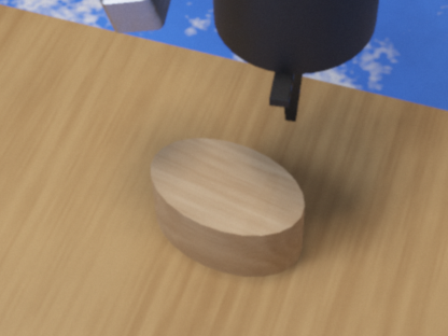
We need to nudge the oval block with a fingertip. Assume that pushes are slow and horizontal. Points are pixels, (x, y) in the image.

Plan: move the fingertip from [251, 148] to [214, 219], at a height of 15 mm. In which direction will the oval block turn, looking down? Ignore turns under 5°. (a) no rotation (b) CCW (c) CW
b
